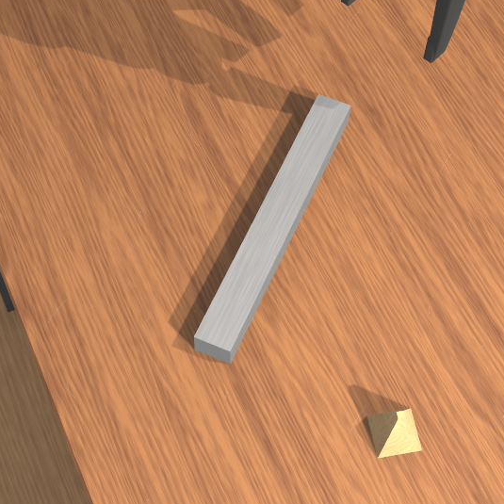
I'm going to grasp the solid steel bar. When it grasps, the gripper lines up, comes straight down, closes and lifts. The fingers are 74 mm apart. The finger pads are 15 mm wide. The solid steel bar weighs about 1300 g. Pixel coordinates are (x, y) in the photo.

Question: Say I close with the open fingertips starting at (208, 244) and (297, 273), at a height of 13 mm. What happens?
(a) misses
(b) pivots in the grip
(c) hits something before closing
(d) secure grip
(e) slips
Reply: b
